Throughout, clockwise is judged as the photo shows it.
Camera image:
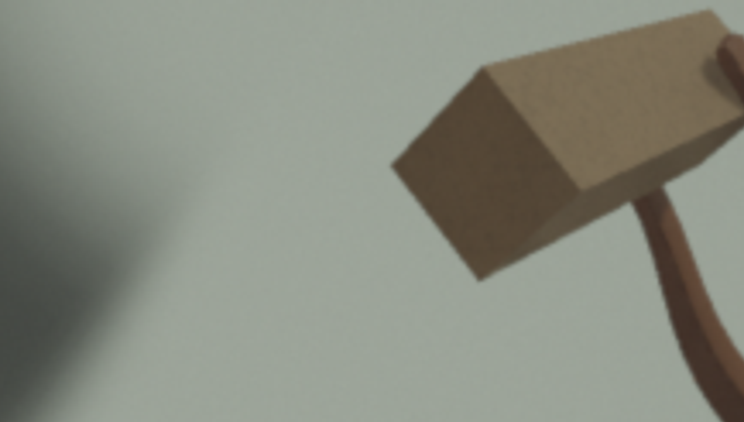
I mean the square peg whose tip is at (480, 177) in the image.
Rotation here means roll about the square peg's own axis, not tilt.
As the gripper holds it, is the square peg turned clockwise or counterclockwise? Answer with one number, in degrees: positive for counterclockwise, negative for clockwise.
+14
